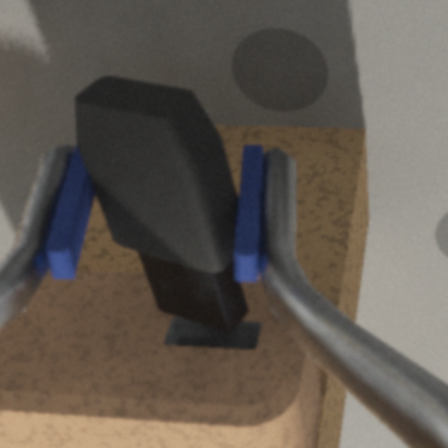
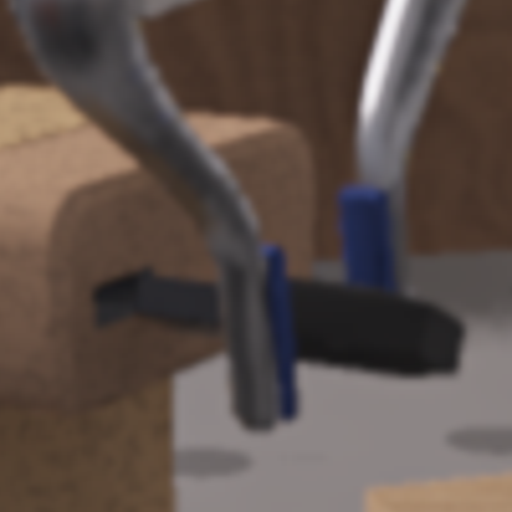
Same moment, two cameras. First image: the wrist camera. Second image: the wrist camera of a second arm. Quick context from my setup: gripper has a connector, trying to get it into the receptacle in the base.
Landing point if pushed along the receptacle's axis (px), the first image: (207, 330)
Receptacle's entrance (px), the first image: (213, 333)
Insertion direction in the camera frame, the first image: [0.07, 0.77, 0.63]
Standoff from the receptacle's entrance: 4 mm
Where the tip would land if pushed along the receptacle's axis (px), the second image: (127, 299)
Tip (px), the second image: (156, 302)
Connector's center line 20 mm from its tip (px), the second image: (327, 325)
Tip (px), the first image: (203, 311)
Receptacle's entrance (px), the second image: (123, 297)
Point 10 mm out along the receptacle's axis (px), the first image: (202, 279)
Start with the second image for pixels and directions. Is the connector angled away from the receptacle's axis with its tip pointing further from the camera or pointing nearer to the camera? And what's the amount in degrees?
Nearer, 6 deg
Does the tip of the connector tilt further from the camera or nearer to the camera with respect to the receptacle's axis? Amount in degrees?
Nearer, 6 deg
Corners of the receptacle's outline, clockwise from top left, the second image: (93, 286), (153, 264), (153, 308), (93, 331)
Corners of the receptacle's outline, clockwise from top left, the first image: (172, 317), (262, 321), (256, 350), (162, 344)
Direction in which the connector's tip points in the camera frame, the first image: [0.17, 0.79, 0.59]
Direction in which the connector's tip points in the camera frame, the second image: [-0.91, -0.14, 0.38]
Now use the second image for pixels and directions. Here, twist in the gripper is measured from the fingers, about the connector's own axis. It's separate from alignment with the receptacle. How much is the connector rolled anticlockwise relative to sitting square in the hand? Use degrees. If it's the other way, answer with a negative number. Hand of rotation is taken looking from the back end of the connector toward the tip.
-31
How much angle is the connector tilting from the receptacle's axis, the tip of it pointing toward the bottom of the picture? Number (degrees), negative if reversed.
0
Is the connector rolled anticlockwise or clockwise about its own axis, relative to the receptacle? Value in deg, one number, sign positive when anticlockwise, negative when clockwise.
-23
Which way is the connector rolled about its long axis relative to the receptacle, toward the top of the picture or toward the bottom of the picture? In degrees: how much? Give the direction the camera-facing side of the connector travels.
Up, 23 deg
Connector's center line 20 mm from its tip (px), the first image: (164, 190)
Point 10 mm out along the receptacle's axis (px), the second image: (202, 307)
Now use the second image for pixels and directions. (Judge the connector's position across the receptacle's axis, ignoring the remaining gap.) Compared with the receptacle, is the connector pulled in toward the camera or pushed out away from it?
Pushed out
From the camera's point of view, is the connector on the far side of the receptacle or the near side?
The far side
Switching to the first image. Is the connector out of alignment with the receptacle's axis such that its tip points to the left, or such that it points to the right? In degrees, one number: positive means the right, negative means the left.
5
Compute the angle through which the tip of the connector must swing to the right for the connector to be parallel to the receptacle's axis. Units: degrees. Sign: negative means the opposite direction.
-5
